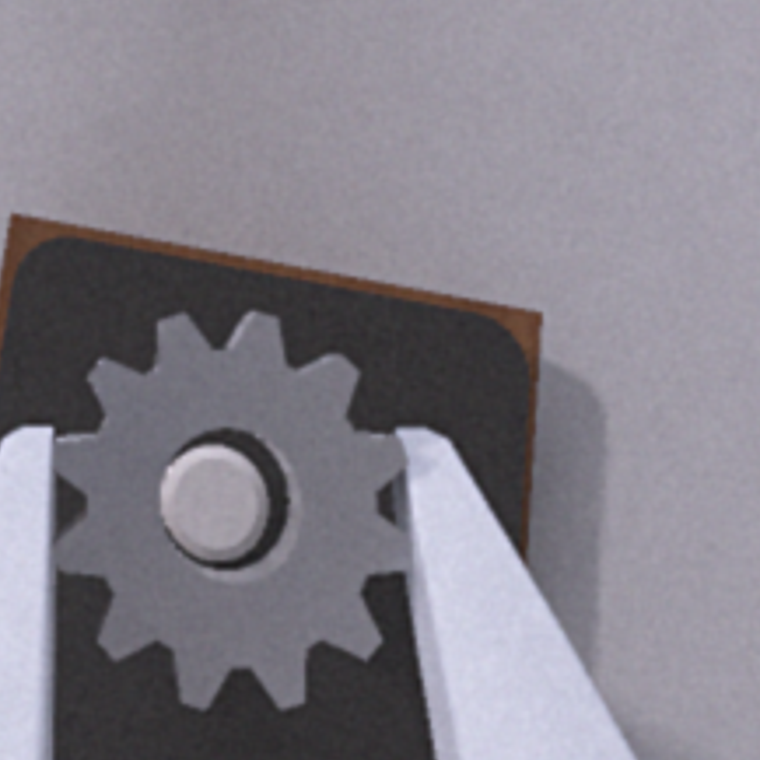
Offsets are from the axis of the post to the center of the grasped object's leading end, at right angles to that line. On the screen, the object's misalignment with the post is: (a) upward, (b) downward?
(a) upward
